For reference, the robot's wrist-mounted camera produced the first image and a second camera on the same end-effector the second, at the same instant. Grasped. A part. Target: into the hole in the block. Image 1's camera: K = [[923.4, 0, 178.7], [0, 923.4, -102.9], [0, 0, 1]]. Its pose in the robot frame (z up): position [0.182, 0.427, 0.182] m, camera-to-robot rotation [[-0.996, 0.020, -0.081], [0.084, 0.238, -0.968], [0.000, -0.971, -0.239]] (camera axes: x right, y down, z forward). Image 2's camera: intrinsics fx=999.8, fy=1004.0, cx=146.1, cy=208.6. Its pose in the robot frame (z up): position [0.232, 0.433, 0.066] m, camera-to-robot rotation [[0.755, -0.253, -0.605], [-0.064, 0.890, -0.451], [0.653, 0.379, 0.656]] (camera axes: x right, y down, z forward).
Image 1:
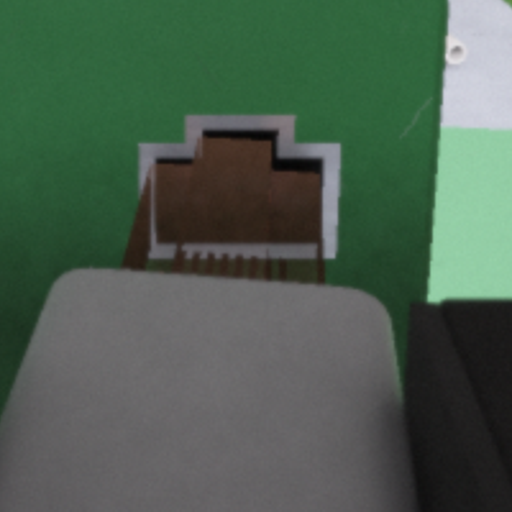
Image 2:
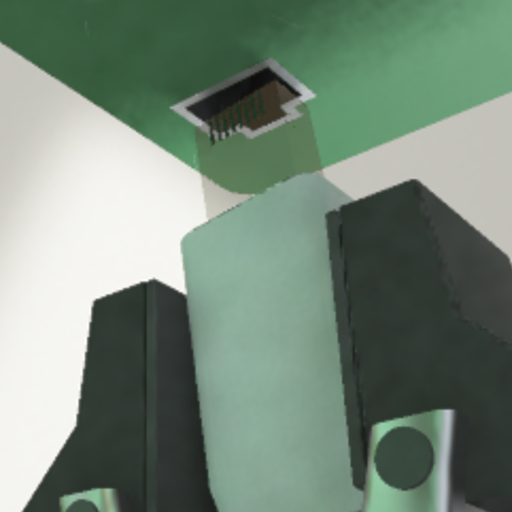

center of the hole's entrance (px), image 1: [238, 201]
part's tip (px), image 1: [233, 209]
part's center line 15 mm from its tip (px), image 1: [216, 367]
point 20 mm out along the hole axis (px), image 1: [264, 421]
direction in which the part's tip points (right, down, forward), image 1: [0.12, -0.24, 0.96]
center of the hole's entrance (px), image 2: [242, 101]
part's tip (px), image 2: [250, 116]
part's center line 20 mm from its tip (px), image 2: [278, 263]
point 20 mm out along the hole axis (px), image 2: [251, 254]
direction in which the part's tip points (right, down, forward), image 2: [-0.08, -0.82, 0.57]
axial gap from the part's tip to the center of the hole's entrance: 2 mm
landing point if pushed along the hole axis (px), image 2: [249, 102]
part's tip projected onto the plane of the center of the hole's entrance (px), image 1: [232, 193]
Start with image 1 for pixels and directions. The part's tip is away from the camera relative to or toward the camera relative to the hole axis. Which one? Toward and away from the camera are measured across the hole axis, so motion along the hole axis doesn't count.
toward
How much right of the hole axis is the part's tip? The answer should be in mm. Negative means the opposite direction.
0
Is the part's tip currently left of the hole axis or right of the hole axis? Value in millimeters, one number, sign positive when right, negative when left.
0
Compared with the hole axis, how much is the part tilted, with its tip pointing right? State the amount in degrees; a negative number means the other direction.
7
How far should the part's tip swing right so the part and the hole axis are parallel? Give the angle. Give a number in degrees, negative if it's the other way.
-7
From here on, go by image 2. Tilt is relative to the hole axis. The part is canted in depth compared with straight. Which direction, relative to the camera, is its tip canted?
Away from the camera
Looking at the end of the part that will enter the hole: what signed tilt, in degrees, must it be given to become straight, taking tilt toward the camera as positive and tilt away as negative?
4°
